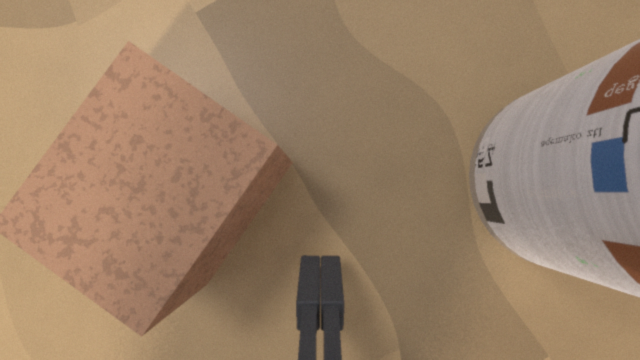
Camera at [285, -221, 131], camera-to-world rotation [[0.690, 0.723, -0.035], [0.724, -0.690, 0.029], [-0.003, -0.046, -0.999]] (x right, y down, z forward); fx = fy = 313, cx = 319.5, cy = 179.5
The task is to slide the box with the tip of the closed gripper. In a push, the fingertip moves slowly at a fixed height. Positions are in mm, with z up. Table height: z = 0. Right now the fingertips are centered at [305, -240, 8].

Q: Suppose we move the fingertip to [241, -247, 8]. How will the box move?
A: It slides, and turns counterclockwise by about 25° (seen from above).

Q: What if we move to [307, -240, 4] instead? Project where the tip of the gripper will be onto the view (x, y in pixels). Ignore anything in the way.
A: [324, 269]
